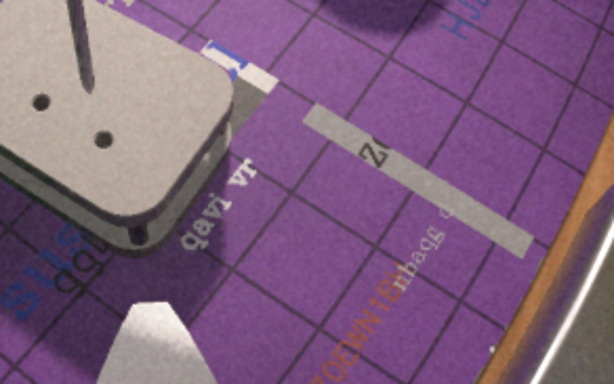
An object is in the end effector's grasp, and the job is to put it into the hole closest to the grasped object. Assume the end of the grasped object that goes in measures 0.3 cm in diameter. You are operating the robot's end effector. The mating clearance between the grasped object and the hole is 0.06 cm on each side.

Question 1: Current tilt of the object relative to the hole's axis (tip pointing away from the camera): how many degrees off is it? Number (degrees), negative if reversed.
2
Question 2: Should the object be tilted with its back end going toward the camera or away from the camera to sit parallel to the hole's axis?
Away
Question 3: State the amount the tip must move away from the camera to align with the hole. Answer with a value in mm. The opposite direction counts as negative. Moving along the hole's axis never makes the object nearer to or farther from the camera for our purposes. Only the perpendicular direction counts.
1
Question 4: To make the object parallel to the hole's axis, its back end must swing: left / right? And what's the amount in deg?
Left, 2 degrees
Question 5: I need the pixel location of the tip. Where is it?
(89, 93)
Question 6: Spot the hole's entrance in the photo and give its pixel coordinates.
(103, 140)
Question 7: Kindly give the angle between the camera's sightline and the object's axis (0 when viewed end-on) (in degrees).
30 degrees
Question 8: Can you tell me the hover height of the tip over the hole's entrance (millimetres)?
23 mm
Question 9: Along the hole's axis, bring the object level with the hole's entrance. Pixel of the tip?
(101, 143)
